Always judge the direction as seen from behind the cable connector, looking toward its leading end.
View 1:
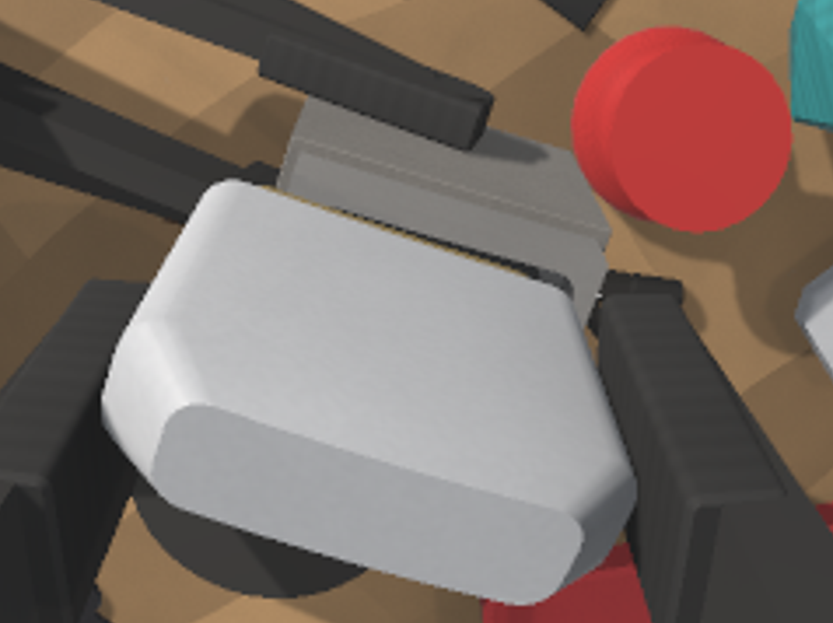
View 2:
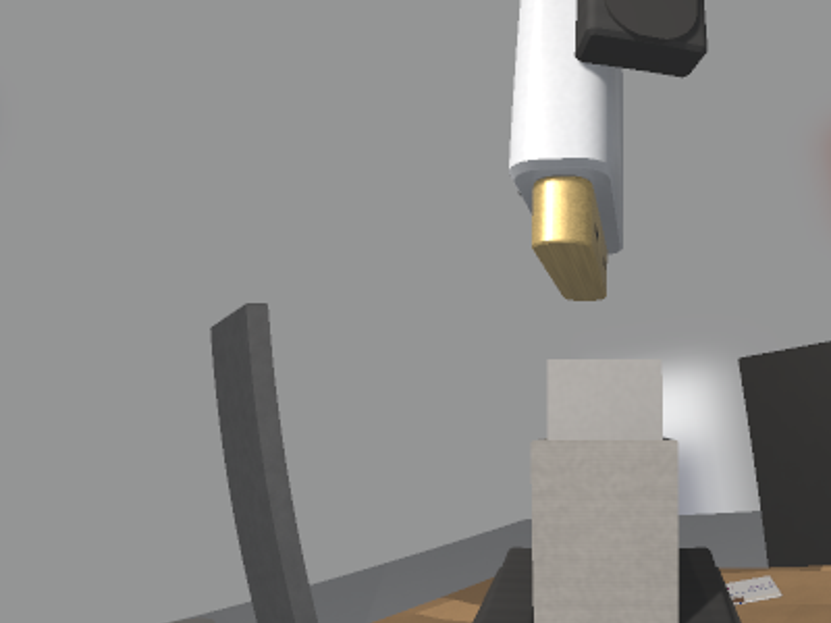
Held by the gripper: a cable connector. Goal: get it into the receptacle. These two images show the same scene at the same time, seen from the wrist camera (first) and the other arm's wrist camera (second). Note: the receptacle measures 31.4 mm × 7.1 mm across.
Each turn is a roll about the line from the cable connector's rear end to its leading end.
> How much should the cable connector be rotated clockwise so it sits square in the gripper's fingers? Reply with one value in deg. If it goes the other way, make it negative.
-19

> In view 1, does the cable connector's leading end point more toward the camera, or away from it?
Away
